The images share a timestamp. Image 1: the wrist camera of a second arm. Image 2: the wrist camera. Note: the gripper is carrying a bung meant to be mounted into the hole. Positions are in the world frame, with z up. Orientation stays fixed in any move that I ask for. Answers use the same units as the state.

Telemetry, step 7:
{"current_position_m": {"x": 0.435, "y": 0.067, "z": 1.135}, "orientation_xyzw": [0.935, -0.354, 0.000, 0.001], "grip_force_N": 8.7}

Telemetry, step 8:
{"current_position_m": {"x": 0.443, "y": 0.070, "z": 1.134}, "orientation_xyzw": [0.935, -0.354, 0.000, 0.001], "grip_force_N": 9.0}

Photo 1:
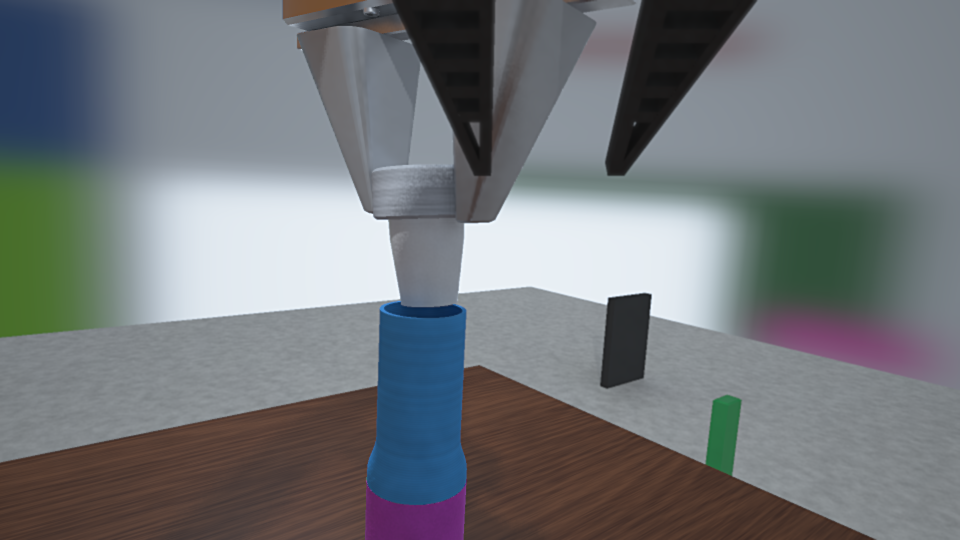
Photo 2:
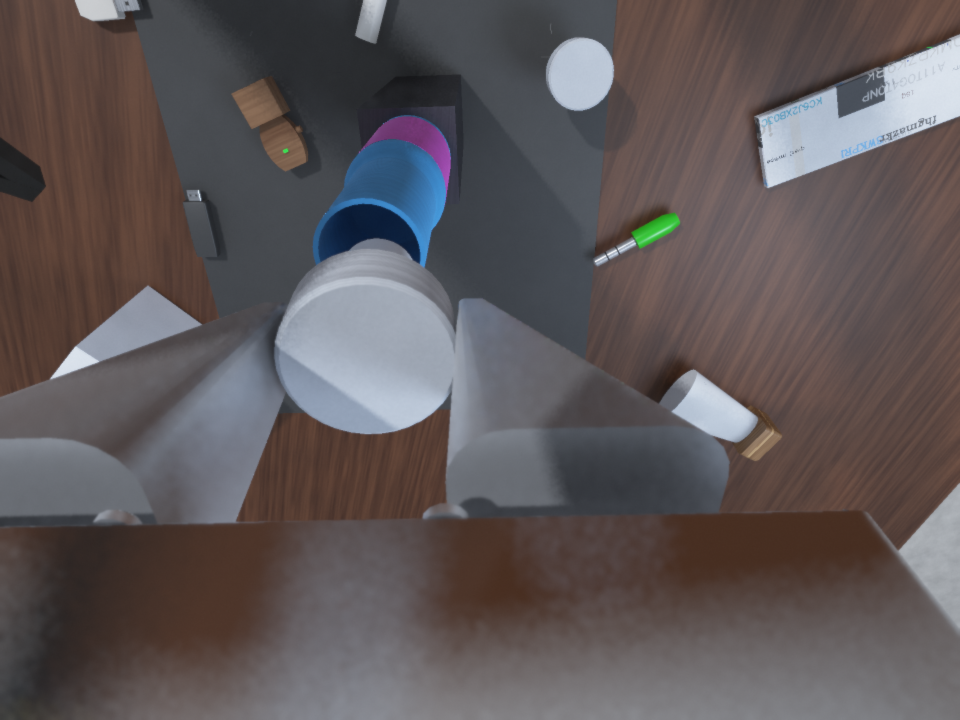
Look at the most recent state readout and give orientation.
[0.935, -0.354, 0.000, 0.001]

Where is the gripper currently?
{"x": 0.443, "y": 0.070, "z": 1.134}
